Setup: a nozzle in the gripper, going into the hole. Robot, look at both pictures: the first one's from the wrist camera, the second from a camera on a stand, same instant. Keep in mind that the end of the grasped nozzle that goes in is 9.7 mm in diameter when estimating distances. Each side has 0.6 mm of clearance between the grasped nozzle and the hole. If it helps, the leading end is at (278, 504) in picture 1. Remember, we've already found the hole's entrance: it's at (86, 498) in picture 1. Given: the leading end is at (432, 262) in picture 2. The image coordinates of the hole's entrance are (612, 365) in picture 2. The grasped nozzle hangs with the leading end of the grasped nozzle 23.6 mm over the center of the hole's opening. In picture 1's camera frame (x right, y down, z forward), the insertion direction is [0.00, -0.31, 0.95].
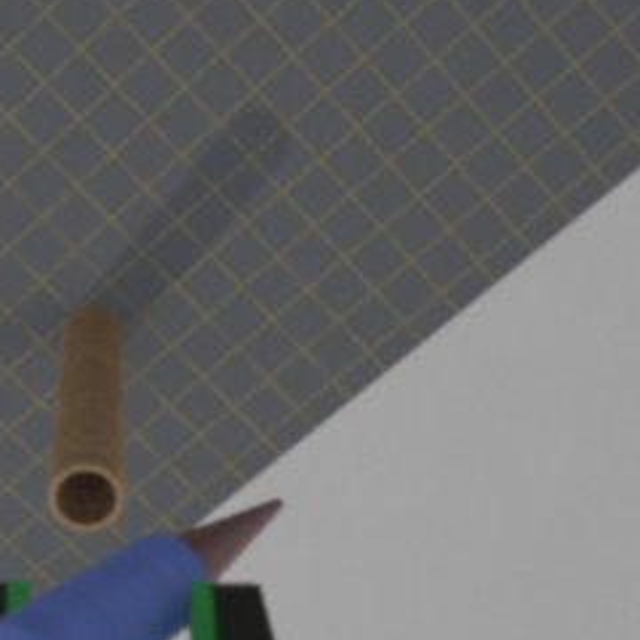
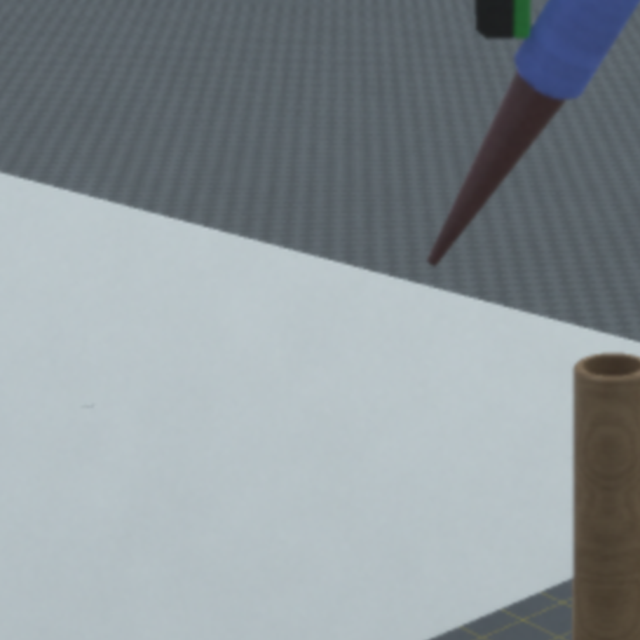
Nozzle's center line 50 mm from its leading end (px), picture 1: (131, 603)
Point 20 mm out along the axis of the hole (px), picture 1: (83, 562)
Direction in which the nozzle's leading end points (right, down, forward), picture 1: [0.47, -0.03, 0.88]
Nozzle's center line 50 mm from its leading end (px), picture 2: (574, 32)
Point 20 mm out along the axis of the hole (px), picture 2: (613, 259)
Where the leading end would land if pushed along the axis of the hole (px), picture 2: (433, 392)
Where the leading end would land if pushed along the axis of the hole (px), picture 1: (260, 433)
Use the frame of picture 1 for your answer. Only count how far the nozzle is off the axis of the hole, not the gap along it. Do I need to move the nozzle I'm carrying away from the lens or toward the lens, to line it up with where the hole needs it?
I need to move it away from the lens.
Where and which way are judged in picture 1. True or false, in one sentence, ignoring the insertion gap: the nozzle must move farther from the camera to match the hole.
True, it must move farther from the camera.
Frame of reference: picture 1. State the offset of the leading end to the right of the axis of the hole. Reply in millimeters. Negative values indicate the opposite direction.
+31.9
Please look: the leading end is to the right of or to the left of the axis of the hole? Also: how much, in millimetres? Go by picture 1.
Right, 31.9 mm
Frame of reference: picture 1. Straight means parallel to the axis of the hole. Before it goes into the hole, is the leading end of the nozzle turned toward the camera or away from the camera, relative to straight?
away
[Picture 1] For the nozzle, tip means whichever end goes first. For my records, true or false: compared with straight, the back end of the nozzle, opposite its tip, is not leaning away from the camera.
True
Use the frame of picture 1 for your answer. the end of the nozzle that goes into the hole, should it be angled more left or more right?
left
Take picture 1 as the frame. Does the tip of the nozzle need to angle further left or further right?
Further left
